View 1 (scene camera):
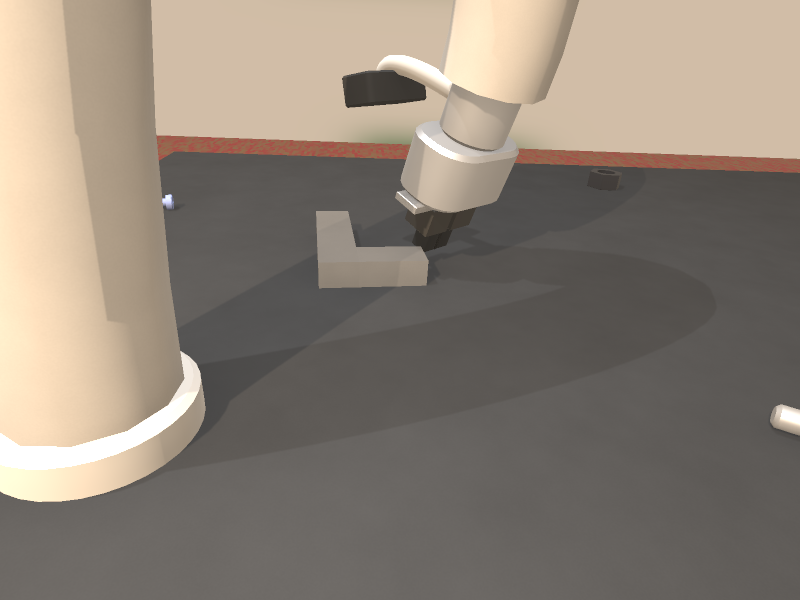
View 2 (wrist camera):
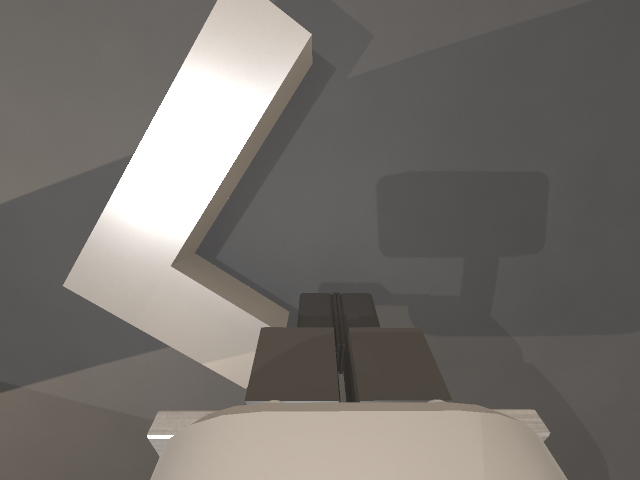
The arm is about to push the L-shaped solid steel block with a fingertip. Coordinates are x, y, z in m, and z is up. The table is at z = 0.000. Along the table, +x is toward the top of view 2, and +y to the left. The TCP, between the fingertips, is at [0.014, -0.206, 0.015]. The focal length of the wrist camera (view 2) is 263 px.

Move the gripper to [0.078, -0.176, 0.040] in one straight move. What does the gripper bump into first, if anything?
Nothing

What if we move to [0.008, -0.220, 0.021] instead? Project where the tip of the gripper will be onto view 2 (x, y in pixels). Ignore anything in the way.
[370, 326]

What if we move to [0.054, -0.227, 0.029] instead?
[401, 213]

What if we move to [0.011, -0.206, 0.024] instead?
[336, 323]
